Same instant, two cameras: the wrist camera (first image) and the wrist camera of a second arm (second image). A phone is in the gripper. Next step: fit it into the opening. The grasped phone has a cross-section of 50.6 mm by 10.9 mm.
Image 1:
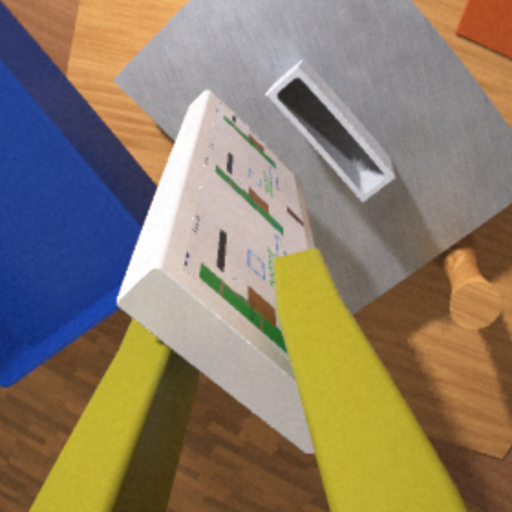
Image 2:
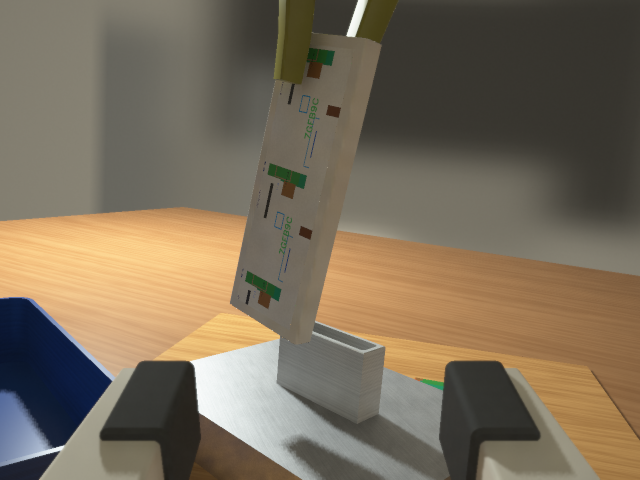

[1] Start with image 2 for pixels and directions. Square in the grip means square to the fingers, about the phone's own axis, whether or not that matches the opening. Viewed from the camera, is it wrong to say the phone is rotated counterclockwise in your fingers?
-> No

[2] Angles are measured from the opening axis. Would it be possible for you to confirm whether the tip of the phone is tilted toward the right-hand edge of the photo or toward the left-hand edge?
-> It is tilted toward the left-hand edge.

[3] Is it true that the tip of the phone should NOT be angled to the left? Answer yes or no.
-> yes

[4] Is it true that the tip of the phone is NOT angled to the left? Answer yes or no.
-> no

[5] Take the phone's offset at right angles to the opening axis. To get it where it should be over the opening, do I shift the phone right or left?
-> right

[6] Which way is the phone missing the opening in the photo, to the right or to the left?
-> It's missing it to the left.

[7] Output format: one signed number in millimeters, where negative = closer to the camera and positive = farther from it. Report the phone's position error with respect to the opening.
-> -5.0

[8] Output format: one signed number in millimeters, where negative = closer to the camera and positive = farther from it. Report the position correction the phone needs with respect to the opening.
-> 5.0

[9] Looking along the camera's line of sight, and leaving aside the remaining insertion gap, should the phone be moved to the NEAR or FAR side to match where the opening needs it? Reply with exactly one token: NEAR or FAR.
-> FAR

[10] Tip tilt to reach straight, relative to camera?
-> 3° toward the camera.

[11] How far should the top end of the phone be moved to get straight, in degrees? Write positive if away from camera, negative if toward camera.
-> +3°
